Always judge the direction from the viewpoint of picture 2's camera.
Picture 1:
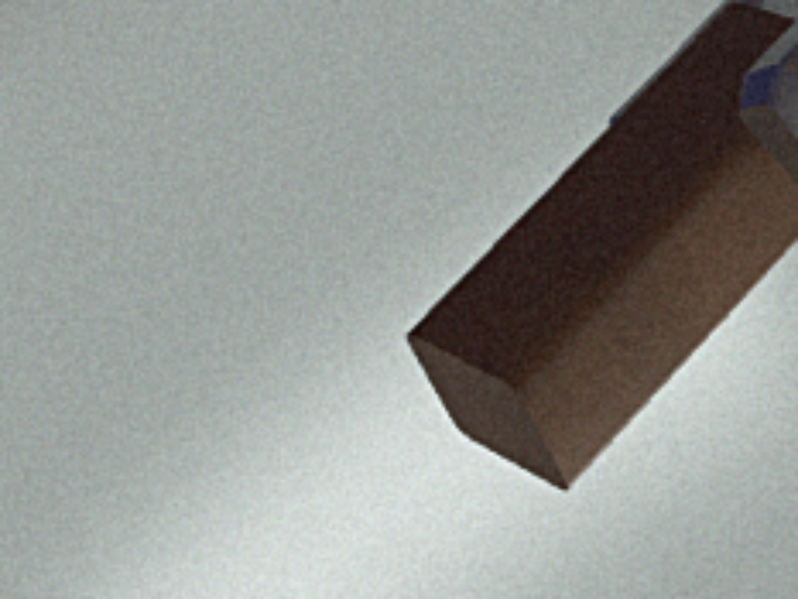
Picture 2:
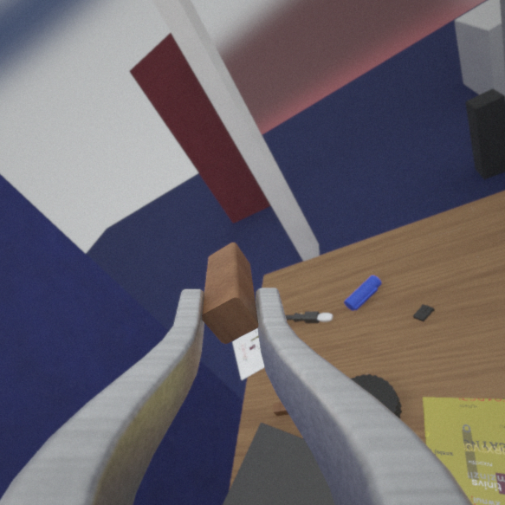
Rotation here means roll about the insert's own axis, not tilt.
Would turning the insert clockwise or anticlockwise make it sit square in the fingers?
Clockwise
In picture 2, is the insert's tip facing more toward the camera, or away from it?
Away
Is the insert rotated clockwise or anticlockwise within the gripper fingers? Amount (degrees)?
Anticlockwise, 32 deg
